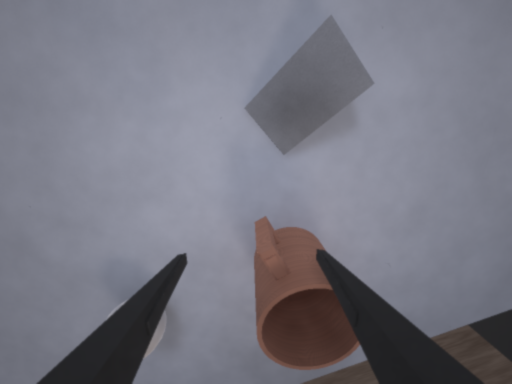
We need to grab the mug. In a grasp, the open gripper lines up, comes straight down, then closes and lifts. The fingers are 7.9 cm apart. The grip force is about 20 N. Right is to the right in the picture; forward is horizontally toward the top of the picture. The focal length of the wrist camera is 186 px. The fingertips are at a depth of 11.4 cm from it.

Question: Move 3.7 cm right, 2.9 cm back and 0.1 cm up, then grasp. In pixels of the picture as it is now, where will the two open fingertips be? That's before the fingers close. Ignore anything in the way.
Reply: (249, 296) and (368, 292)

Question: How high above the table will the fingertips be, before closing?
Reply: 8.2 cm

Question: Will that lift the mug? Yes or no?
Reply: No
